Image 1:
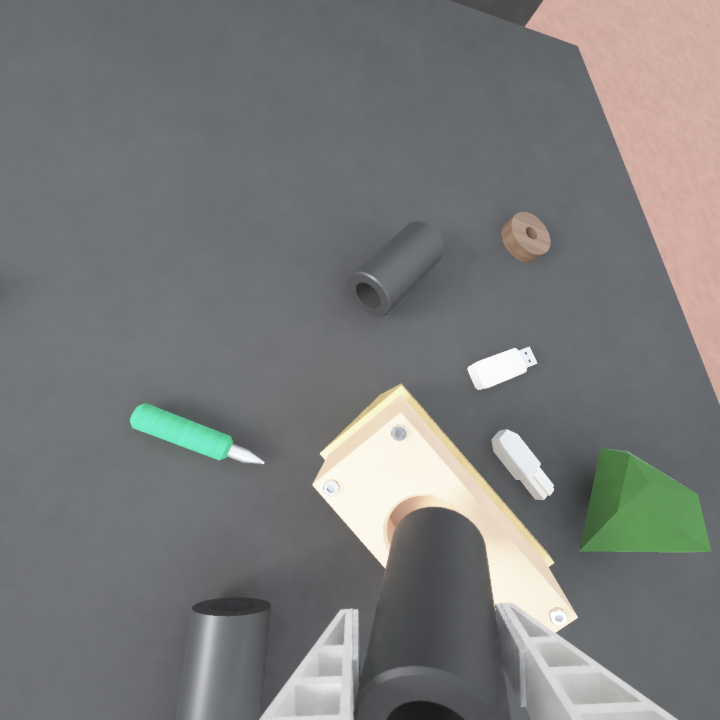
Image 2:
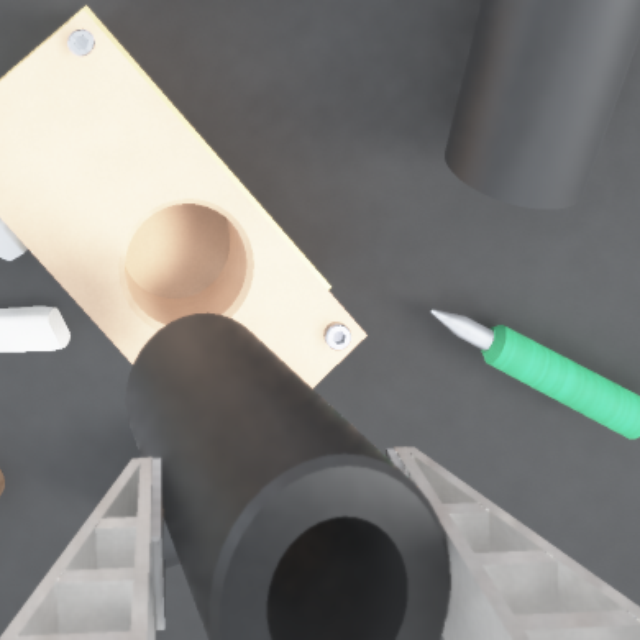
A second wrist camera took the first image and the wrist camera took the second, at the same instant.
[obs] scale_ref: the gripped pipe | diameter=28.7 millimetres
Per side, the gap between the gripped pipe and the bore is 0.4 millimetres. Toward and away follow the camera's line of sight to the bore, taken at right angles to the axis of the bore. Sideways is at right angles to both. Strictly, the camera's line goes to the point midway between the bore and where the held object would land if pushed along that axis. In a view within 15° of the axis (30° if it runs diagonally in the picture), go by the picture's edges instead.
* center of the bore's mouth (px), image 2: (187, 267)
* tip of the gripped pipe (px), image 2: (201, 392)
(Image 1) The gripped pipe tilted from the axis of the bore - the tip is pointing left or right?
right
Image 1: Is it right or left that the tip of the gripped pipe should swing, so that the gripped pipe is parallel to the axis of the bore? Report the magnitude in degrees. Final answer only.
7 degrees left
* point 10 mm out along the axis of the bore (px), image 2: (193, 281)
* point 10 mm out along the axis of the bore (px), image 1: (425, 548)
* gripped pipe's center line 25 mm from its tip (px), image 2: (246, 460)
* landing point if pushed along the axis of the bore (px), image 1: (430, 501)
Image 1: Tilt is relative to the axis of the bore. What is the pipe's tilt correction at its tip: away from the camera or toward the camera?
The tip needs 3° away from the camera.
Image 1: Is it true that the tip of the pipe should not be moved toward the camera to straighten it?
Yes
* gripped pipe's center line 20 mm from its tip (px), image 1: (436, 597)
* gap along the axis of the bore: 32.8 mm
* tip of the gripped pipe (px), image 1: (438, 549)
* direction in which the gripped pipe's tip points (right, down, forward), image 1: [0.21, -0.17, 0.96]
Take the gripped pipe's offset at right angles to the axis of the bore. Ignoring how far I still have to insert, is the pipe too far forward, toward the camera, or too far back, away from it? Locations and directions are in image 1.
It's too far forward.
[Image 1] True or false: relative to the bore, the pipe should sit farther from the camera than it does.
True
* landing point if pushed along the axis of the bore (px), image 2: (178, 323)
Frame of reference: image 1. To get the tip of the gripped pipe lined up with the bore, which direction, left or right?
left
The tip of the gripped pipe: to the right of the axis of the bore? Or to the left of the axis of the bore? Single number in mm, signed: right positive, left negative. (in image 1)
3.9
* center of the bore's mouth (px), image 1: (424, 533)
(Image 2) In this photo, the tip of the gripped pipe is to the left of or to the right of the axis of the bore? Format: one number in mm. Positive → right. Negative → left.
-6.8
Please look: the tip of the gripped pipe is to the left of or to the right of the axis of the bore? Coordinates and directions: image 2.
left
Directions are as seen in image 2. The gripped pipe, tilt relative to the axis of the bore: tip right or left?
left
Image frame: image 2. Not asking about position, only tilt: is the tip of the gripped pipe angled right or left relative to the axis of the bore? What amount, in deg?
7 degrees left
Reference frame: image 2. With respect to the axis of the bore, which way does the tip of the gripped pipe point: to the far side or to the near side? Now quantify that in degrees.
1 degree to the far side
